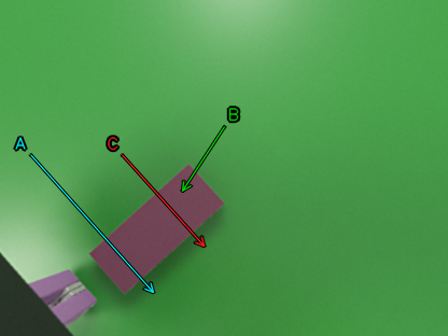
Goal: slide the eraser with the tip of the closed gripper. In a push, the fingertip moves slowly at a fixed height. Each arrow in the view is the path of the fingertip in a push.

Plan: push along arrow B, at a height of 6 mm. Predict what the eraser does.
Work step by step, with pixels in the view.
The push goes from (224, 126) to (182, 190).
In the view, it goes mostly down.
The center of mass is at (158, 227).
The push's line passes through the center of mass.
Pushing down, through the center of mass, slides it with almost no turn.
Answer: It slides along with almost no turn.
